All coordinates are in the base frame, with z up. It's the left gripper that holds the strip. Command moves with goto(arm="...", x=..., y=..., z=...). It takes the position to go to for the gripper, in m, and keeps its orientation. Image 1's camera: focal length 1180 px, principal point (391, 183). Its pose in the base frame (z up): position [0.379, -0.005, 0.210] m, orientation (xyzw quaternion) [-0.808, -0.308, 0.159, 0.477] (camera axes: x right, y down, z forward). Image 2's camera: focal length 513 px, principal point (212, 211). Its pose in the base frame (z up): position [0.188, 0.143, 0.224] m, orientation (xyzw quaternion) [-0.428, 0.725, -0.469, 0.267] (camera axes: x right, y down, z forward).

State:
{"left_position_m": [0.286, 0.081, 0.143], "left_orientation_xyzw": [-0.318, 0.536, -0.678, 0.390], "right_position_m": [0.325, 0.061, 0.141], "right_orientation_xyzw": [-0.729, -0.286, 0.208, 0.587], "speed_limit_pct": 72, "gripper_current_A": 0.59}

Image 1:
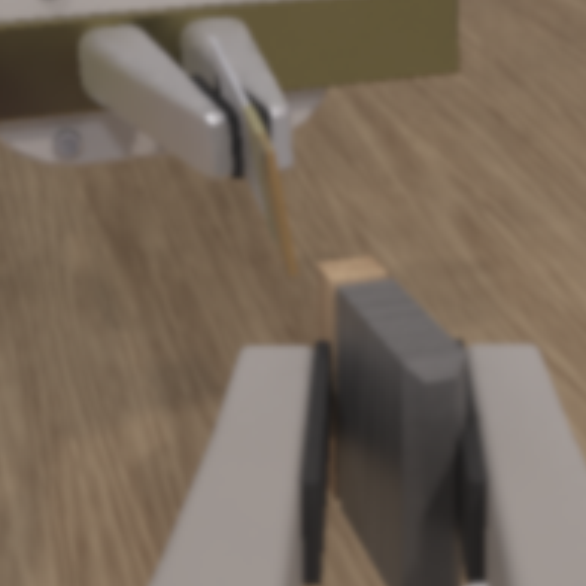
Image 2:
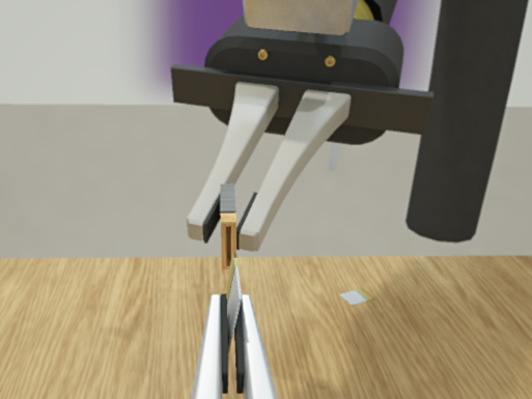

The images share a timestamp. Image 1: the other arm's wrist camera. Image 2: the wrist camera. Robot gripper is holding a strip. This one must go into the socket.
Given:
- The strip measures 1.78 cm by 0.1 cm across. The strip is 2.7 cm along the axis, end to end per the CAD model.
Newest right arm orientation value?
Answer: [-0.729, -0.286, 0.208, 0.587]

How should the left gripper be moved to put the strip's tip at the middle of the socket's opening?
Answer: goto(arm="left", x=0.307, y=0.068, z=0.140)
